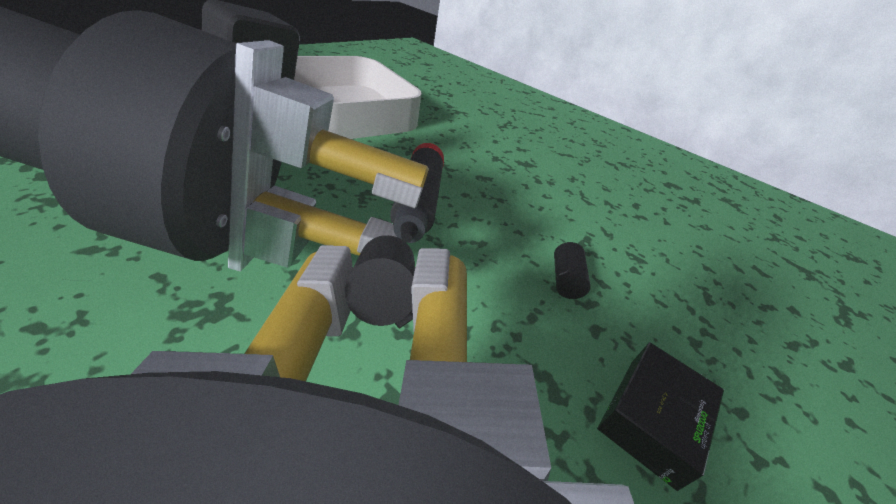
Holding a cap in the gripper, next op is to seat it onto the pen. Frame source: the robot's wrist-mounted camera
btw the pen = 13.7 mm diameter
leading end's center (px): (387, 261)
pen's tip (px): (406, 238)
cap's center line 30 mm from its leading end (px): (381, 291)
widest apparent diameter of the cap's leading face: 55 px
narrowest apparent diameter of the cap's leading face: 52 px
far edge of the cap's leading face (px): (380, 287)
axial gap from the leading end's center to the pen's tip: 16.9 mm
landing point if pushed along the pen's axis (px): (395, 237)
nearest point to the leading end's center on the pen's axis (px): (400, 262)
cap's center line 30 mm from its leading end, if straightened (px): (367, 322)

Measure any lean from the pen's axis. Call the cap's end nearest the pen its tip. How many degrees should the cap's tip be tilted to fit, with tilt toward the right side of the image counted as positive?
2°

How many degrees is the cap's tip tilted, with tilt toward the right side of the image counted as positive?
-2°

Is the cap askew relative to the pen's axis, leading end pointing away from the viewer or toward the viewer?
away

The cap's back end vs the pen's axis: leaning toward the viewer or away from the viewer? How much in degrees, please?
toward, 20°
